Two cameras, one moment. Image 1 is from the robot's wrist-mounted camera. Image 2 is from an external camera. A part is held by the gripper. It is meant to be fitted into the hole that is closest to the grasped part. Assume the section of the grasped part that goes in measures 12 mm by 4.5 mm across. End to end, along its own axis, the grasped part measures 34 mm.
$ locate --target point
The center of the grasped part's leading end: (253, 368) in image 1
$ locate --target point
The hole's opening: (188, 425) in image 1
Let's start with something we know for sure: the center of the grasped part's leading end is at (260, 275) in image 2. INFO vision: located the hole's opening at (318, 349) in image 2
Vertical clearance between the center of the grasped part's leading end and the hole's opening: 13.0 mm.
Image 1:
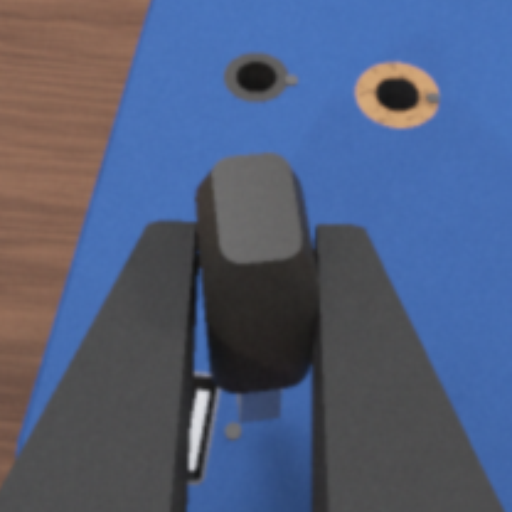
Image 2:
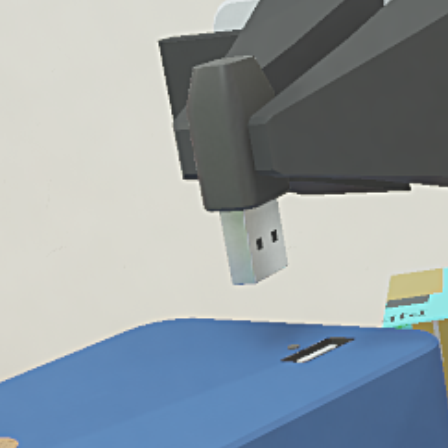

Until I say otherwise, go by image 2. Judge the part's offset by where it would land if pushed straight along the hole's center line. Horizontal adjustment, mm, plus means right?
7.0 mm
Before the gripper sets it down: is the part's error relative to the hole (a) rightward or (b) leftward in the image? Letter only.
b
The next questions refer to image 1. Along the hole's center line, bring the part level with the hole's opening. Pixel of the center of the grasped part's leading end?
(252, 413)
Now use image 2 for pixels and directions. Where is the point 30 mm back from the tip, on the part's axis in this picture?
(228, 86)
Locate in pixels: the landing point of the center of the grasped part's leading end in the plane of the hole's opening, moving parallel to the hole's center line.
(275, 352)
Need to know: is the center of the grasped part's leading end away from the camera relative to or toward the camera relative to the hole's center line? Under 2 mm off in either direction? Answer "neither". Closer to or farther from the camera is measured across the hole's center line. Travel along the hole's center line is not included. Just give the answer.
Away
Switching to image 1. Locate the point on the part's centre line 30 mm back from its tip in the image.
(255, 228)
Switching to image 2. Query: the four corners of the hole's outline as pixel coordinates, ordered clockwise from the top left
(281, 360), (330, 337), (354, 338), (304, 362)
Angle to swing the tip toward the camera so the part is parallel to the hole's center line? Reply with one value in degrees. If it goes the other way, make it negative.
-0.6
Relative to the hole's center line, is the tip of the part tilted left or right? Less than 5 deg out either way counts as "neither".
neither
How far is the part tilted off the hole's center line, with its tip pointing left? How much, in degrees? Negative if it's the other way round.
0.8
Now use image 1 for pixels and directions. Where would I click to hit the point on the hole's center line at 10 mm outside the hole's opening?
(184, 392)
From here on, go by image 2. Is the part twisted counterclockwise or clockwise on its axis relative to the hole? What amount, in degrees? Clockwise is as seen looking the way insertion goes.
Counterclockwise, 15.2 deg
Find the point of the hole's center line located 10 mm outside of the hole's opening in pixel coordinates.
(307, 290)
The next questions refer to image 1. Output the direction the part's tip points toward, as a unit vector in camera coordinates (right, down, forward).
[-0.04, 0.61, 0.79]
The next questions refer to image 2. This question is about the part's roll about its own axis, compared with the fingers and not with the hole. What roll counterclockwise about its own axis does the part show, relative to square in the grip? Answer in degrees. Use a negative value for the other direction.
7.9
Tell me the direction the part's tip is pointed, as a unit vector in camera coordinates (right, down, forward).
[0.14, 0.91, 0.39]
